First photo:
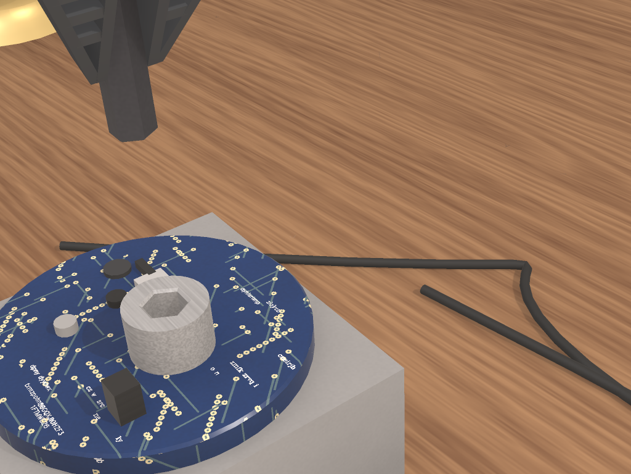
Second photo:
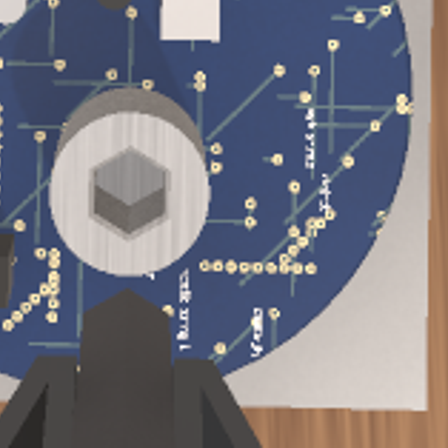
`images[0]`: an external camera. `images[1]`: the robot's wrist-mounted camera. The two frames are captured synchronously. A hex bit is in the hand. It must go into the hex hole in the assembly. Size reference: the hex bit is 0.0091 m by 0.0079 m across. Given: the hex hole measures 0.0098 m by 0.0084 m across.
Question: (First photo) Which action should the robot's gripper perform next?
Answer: It's lined up and straight, so push it straight in.
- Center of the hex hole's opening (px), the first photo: [164, 302]
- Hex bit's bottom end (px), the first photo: [134, 132]
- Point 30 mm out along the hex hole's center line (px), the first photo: [142, 181]
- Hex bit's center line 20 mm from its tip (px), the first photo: [115, 32]
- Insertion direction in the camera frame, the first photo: [0.05, 0.82, 0.57]
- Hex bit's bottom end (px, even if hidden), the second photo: [126, 336]
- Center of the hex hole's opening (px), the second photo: [129, 193]
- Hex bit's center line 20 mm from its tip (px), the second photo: [123, 438]
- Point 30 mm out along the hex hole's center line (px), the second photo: [127, 290]
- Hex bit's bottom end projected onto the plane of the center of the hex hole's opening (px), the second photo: [129, 194]
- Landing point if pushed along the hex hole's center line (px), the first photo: [165, 302]
